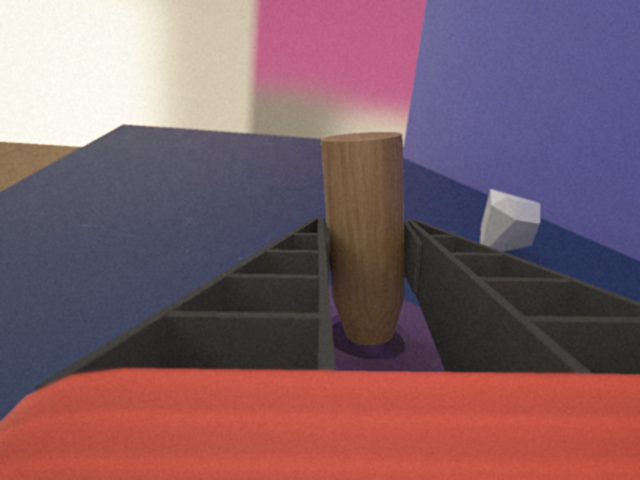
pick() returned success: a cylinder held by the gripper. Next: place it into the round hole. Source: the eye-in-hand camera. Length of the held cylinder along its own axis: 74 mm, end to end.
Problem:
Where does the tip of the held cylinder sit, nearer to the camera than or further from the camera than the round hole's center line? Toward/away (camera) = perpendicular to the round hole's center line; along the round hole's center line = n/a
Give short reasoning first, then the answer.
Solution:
Bottom at (369, 332), round hole at (366, 334)
Gap along the axis ≈ 2.7 mm
Pushed straight in, it lands at (368, 338)
Its miss has a component of 4.1 px nearer to the camera
Scale that way ≈ 1.3 px/mm
Offset = 4.1 / 1.3 = 3.2 mm
Answer: nearer

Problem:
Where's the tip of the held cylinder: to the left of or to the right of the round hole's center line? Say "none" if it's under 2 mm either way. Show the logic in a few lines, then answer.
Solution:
Bottom at (369, 332), round hole at (366, 334)
Gap along the axis ≈ 2.7 mm
Pushed straight in, it lands at (368, 338)
Its miss has a component of 3.3 px to the right
Scale that way ≈ 2.59 px/mm
Offset = 3.3 / 2.59 = 1.3 mm
Answer: none

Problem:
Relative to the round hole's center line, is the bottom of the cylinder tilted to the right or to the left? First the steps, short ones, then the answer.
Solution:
Bottom at (369, 332)
50 mm back along its center line: (364, 206)
If it were straight, that would be at (389, 207)
The difference has a component of 24.6 px to the left
At about 2.87 px/mm, that's 24.6 / 2.87 = 8.6 mm
Its top leans asin(8.6 / 50) = 10° that way, so its bottom points to the right
Answer: right

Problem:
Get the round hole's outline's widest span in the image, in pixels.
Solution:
79 px

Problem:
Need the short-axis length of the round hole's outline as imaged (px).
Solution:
39 px

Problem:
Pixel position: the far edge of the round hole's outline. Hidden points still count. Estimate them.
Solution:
(369, 316)

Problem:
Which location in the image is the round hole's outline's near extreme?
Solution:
(362, 355)

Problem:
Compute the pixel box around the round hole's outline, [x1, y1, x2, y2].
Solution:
[327, 314, 405, 356]

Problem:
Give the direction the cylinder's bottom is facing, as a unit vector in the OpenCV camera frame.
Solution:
[0.07, 0.95, 0.31]

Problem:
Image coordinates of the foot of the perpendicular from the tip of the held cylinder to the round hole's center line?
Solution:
(367, 327)

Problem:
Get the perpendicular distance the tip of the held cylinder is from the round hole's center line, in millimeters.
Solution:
3.4 mm
